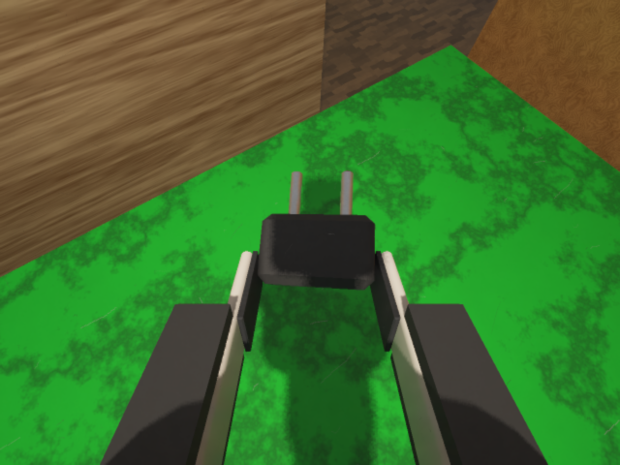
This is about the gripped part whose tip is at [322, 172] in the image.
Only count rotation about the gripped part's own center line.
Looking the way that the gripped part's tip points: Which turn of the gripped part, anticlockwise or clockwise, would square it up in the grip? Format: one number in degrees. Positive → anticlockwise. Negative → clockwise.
-9

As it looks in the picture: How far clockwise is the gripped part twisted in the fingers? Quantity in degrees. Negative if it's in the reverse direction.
-9

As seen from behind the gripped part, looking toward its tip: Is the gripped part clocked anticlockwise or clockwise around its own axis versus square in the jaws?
Anticlockwise
